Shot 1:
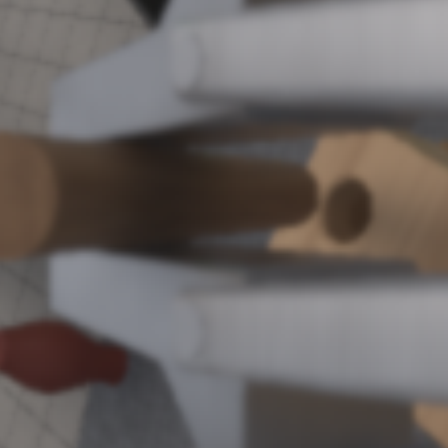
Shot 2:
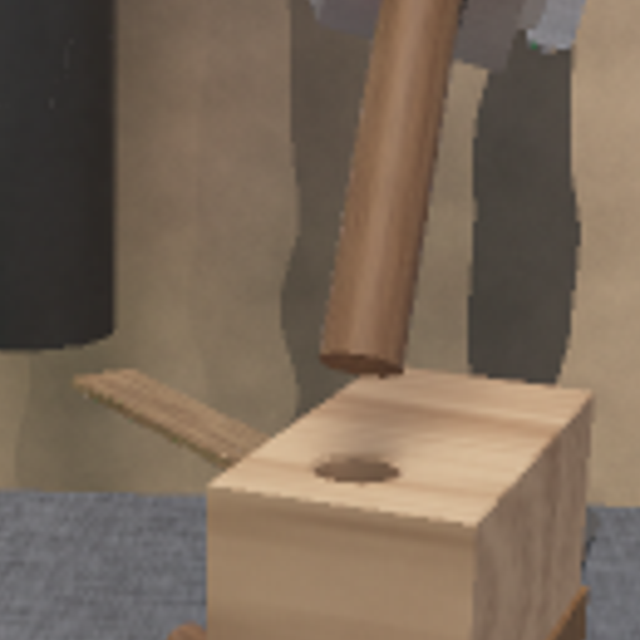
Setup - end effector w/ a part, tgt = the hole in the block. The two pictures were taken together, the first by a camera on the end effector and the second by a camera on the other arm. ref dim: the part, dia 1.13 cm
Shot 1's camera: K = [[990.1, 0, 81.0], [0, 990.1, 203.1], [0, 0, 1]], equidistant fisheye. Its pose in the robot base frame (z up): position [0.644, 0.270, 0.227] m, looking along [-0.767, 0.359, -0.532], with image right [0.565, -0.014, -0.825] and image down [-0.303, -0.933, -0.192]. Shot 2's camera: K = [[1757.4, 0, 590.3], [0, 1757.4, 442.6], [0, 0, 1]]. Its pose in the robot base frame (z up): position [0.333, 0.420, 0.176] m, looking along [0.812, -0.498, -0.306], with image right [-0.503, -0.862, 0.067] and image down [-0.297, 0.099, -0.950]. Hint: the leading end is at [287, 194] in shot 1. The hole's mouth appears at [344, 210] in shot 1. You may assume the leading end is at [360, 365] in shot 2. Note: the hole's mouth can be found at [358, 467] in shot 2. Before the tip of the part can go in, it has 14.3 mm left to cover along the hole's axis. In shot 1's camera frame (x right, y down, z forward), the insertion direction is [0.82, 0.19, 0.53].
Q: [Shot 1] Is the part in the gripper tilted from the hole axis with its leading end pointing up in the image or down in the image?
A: Up
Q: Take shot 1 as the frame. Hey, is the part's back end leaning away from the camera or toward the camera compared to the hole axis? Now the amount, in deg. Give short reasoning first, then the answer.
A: If it were straight, the part would be seen about 46° from end-on
It's seen about 16° from end-on
Its back end leans 46 - 16 = 30° toward the camera, so its leading end points away from the camera
=> Toward, 30°
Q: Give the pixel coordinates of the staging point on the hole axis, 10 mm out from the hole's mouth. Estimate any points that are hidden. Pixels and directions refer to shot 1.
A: [306, 199]
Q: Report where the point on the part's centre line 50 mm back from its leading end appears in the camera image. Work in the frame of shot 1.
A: [170, 195]
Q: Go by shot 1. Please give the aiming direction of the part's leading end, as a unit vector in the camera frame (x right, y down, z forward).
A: [0.47, -0.01, 0.88]
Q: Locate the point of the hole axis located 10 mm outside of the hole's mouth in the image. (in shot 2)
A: [360, 396]
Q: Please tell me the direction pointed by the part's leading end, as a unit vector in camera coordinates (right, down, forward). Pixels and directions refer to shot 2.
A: [-0.13, 0.97, -0.23]
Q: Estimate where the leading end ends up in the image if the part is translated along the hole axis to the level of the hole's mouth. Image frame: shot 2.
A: [358, 467]
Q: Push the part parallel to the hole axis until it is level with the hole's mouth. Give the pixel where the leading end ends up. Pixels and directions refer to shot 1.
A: [344, 210]
